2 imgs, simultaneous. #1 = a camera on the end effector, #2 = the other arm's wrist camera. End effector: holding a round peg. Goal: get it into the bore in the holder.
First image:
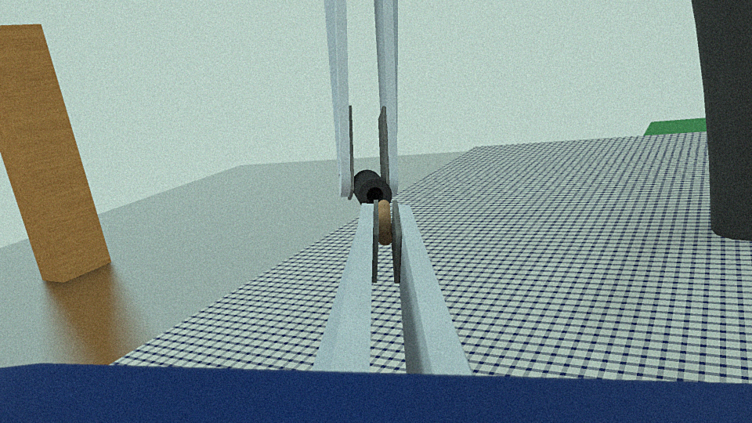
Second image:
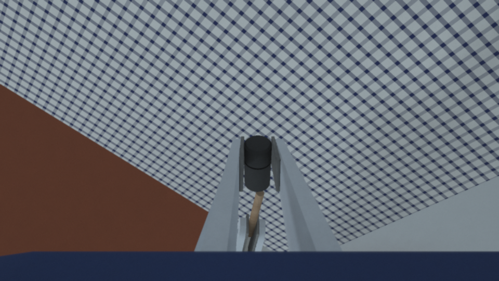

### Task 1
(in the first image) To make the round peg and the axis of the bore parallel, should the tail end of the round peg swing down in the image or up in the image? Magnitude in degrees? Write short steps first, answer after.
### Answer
Tip at x=383, y=205
30 mm back along its center line: x=384, y=231
If it were straight, that would be at x=400, y=226
The difference has a component of 4.8 px down in the image
At about 3.48 px/mm, that's 4.8 / 3.48 = 1.4 mm
Its tail end leans asin(1.4 / 30) = 3° that way, so its tip points up in the image
Answer: up, 3 degrees
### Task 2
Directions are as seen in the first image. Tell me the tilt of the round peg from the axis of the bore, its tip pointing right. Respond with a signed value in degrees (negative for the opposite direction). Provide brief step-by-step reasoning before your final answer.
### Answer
Tip at x=383, y=205
30 mm back along its center line: x=384, y=231
If it were straight, that would be at x=400, y=226
The difference has a component of 15.2 px left
At about 3.53 px/mm, that's 15.2 / 3.53 = 4.3 mm
Its tail end leans asin(4.3 / 30) = 8° that way, so its tip points right
Answer: 8
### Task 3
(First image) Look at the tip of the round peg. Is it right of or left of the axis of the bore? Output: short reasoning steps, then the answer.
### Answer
Tip at x=383, y=205, bore at x=375, y=195
Gap along the axis ≈ 9.2 mm
Pushed straight in, it lands at x=379, y=200
Its miss has a component of 4.4 px right
Scale that way ≈ 2.87 px/mm
Offset = 4.4 / 2.87 = 1.5 mm
Answer: right
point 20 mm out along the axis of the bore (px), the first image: x=384, y=207
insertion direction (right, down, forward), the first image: [-0.14, -0.21, 0.97]
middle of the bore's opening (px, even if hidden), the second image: x=257, y=182
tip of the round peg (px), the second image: x=260, y=192
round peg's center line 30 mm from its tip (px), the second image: x=251, y=227
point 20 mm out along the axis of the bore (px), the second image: x=256, y=209
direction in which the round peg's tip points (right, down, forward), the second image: [0.14, -0.71, -0.69]
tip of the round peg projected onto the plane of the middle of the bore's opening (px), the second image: x=260, y=179
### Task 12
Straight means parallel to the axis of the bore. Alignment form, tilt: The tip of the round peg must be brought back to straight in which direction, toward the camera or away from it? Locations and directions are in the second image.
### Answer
The tip must be brought back 3° away from the camera.
